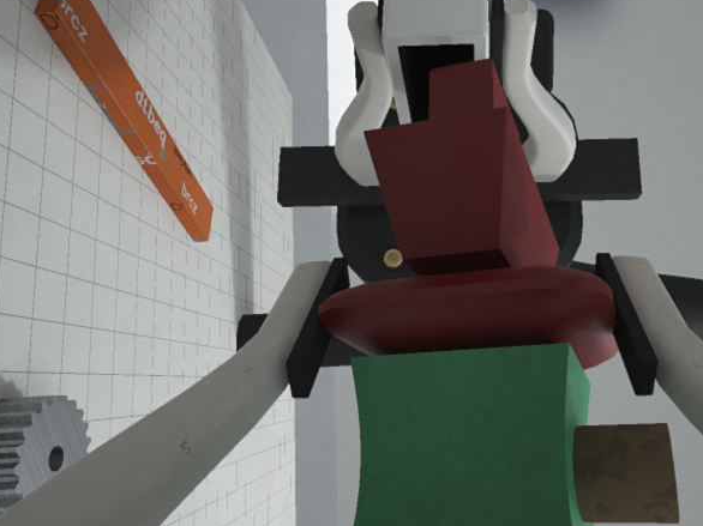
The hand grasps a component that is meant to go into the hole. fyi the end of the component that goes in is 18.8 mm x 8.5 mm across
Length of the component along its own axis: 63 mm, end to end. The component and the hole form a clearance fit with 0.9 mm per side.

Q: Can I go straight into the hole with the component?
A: Not yet. Twist the component 14° clockwise, as seen from its back end. Move the component 5.5 mm left and 1.5 mm to the far side. Then slide it straight in.
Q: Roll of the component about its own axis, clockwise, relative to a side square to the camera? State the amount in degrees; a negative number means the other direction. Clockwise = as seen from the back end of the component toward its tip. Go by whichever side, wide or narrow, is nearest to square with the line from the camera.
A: -14
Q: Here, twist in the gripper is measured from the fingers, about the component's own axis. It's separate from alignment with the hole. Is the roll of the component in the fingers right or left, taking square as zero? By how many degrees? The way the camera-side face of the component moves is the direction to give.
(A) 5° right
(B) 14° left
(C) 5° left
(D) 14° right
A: B
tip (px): [478, 101]
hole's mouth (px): [440, 92]
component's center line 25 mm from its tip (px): [481, 262]
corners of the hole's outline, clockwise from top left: [397, 45], [474, 43], [475, 131], [413, 132]
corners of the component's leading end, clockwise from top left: [432, 69], [491, 57], [517, 130], [467, 138]
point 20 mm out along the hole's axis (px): [439, 212]
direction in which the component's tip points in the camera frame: [0.00, -0.93, 0.36]
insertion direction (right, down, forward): [0.00, -0.93, 0.38]
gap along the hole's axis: 2.8 mm
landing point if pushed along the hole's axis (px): [477, 86]
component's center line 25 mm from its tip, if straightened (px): [481, 260]
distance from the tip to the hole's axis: 5.7 mm
